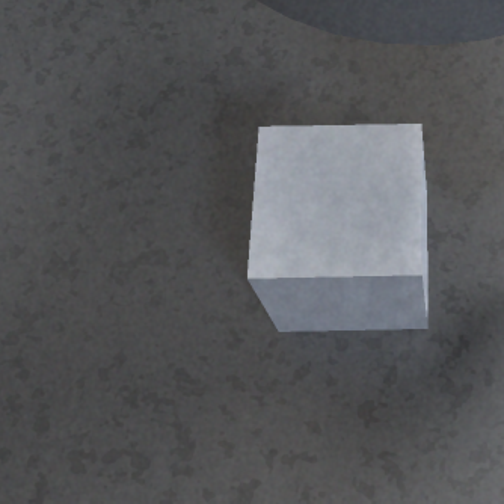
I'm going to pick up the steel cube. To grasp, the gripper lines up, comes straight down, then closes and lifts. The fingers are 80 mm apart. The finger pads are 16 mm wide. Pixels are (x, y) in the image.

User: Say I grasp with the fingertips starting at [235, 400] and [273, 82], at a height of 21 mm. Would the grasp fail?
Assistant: No.
